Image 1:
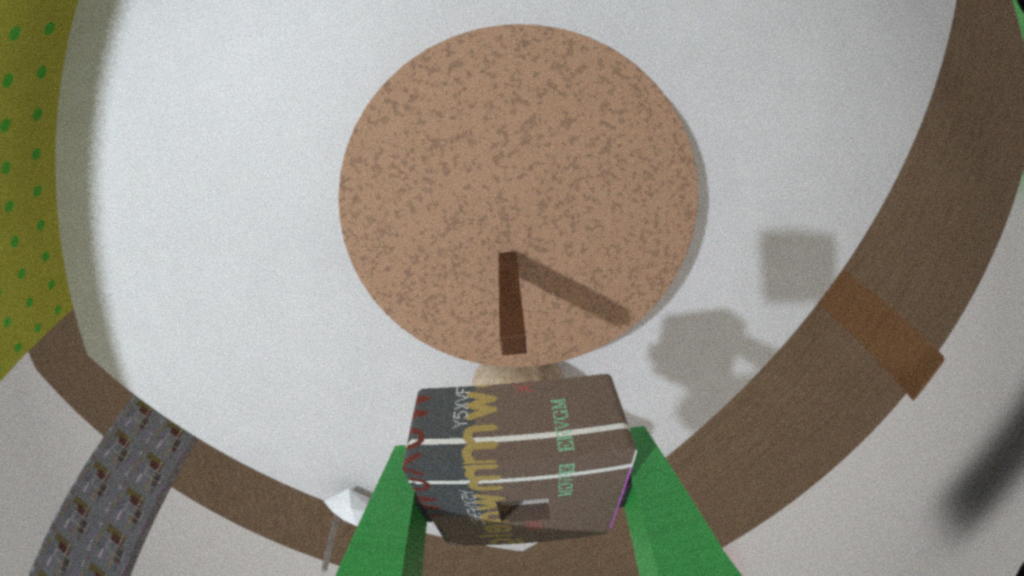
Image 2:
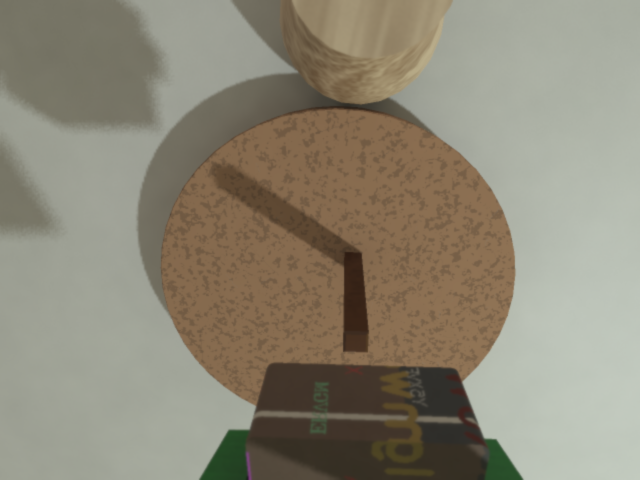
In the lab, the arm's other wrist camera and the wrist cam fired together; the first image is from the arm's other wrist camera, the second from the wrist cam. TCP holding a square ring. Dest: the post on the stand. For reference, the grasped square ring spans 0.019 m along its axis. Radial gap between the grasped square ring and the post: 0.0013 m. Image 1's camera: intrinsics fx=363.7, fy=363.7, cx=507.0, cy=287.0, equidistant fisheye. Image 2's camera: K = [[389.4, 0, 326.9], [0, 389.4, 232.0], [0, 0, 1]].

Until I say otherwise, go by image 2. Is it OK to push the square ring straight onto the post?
Yes. It's lined up and straight, so guide it straight on.
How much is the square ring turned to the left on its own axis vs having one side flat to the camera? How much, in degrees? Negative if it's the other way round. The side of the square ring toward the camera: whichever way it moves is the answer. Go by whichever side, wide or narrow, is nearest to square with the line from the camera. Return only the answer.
-3
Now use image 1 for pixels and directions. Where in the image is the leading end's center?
(519, 440)
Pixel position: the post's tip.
(513, 346)
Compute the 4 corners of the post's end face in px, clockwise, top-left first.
(502, 339), (523, 337), (524, 353), (504, 355)
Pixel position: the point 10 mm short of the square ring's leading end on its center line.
(522, 475)
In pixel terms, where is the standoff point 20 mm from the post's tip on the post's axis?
(516, 392)
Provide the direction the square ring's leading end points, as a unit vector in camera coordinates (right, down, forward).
[-0.03, -0.49, 0.87]
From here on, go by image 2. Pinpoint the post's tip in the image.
(355, 343)
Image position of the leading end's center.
(359, 436)
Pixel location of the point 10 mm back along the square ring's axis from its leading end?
(360, 477)
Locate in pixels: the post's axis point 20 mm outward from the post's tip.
(357, 389)
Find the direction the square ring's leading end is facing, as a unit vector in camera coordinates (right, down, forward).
[0.04, -0.35, 0.94]
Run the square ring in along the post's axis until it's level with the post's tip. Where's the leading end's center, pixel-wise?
(355, 341)
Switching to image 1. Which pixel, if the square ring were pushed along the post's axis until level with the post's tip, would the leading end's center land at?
(513, 348)
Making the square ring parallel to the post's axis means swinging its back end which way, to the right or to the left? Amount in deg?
0 degrees
